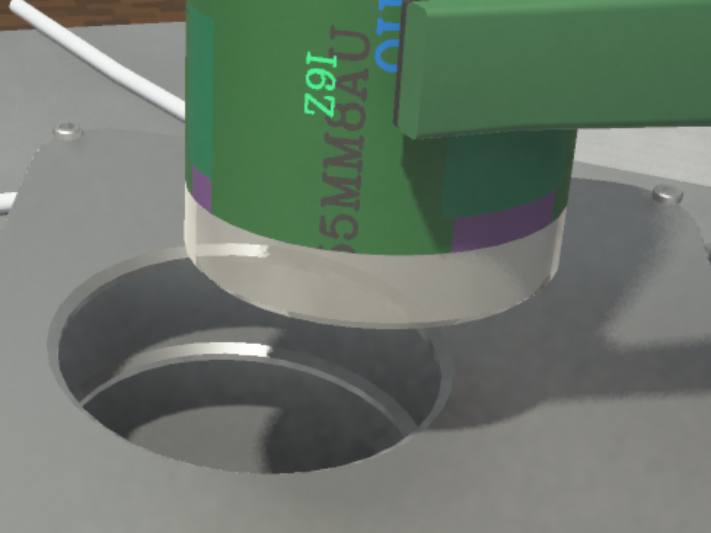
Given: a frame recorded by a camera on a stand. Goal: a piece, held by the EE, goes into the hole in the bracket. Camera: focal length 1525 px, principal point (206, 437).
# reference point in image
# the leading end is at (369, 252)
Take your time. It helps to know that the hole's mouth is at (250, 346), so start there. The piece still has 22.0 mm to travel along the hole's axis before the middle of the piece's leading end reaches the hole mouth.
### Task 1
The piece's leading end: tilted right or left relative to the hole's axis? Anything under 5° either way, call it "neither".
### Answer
neither
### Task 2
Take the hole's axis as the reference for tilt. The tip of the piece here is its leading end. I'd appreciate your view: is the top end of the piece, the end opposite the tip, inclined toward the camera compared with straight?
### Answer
No
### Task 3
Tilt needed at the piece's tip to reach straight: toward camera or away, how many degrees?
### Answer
Away, 7°
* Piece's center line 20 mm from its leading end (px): (377, 143)
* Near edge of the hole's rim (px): (230, 463)
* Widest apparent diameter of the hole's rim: 385 px
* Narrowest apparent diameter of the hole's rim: 215 px
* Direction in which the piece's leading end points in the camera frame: [-0.01, 0.87, 0.50]
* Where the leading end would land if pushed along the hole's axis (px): (354, 355)
